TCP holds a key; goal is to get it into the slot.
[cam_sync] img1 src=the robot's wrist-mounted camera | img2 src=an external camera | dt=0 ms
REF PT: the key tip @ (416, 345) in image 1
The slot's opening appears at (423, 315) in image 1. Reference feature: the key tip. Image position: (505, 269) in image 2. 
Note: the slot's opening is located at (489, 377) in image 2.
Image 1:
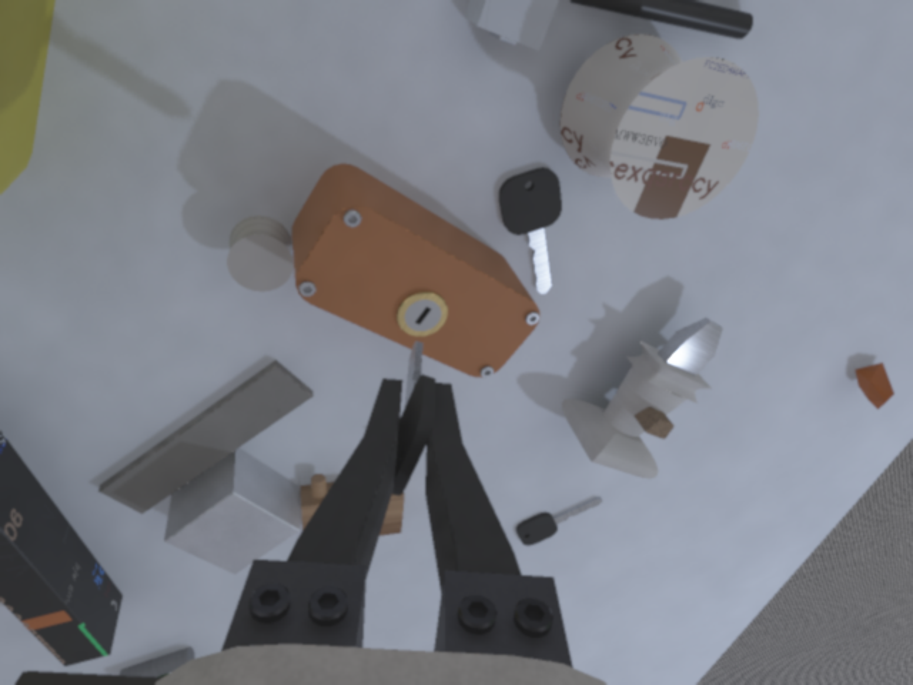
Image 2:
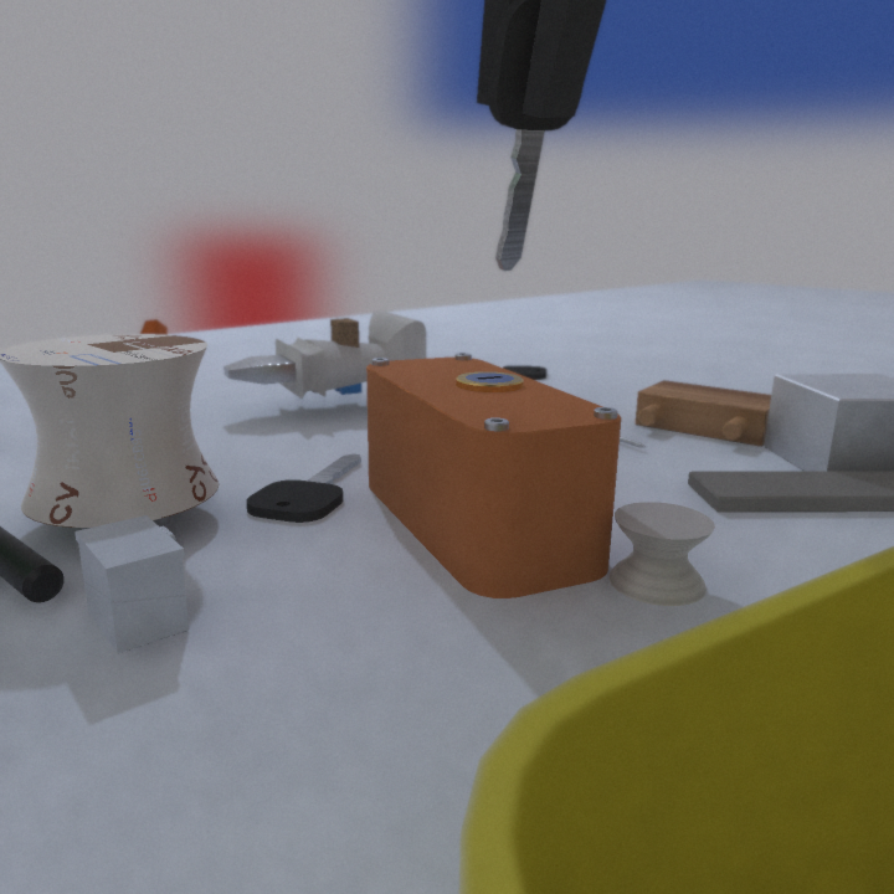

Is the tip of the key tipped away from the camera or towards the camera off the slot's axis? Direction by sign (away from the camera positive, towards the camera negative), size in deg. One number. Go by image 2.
14
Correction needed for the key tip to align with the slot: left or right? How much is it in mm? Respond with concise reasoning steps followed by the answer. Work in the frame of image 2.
Tip at (505, 269), slot at (489, 377)
Gap along the axis ≈ 30.3 mm
Pushed straight in, it lands at (500, 387)
Its miss has a component of 11.5 px right
Scale that way ≈ 3.69 px/mm
Offset = 11.5 / 3.69 = 3.1 mm
=> left, 3.1 mm
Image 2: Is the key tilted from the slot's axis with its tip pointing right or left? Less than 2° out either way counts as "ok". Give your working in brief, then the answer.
Tip at (505, 269)
30 mm back along its center line: (527, 143)
If it were straight, that would be at (509, 140)
The difference has a component of 17.1 px right
At about 4.27 px/mm, that's 17.1 / 4.27 = 4.0 mm
Its rear end leans asin(4.0 / 30) = 8° that way, so its tip points left
=> left
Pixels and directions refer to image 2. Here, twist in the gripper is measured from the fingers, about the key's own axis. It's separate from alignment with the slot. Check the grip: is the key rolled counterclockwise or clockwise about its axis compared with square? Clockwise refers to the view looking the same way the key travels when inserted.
clockwise
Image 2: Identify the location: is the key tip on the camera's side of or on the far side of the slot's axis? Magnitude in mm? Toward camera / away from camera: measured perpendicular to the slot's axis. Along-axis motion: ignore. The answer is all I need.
camera's side, 12.2 mm
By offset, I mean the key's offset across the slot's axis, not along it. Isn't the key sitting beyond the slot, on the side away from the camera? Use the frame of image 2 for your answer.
No
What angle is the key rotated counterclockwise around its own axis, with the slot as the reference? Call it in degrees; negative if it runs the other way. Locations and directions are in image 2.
13
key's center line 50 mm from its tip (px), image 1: (409, 444)
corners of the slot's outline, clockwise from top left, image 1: (426, 306), (431, 308), (419, 324), (414, 322)
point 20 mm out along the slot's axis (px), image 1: (435, 347)
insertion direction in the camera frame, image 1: [-0.24, -0.58, 0.78]
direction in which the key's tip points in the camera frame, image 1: [-0.01, -0.47, 0.88]
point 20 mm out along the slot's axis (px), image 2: (492, 305)
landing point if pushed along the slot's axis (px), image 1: (399, 295)
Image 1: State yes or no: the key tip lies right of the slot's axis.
no
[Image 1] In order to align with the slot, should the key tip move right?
yes
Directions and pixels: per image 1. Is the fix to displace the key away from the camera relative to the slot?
Yes
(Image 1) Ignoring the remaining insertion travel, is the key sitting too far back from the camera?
No.
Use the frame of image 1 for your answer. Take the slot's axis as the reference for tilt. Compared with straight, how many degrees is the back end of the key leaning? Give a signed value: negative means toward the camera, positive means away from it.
-12°
